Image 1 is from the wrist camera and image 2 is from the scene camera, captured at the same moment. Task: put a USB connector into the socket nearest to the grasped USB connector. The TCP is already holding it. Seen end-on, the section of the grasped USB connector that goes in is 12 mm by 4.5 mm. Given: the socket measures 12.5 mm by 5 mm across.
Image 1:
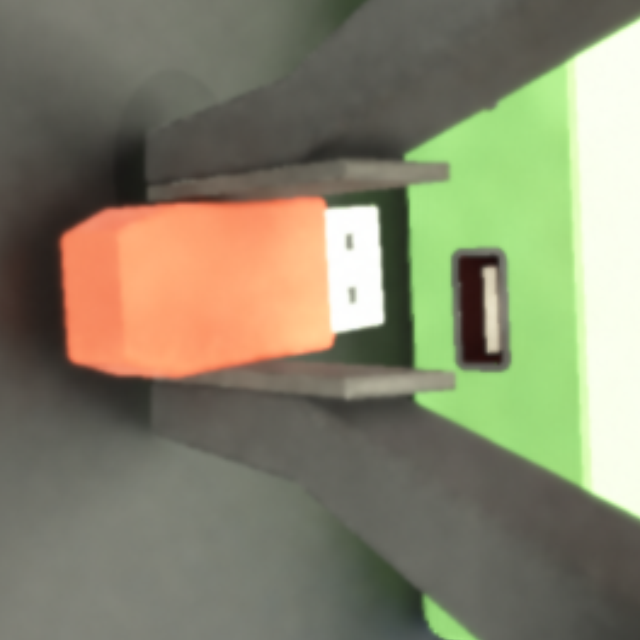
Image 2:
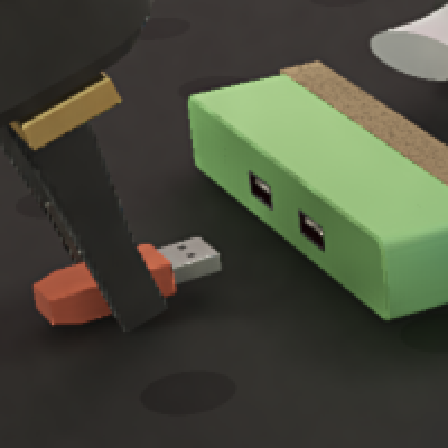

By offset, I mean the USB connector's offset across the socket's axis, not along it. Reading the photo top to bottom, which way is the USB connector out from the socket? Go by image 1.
Toward the top
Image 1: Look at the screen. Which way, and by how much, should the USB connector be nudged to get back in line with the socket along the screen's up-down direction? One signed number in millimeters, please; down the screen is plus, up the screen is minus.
+6.2 mm
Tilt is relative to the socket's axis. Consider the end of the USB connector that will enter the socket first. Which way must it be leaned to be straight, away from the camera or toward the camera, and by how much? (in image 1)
Away from the camera, 2.2°
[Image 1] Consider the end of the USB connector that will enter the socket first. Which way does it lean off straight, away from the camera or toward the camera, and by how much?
Toward the camera, 2.2°
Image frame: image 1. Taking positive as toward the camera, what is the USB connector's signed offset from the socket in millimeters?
-1.4 mm
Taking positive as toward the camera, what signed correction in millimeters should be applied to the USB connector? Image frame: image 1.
+1.4 mm
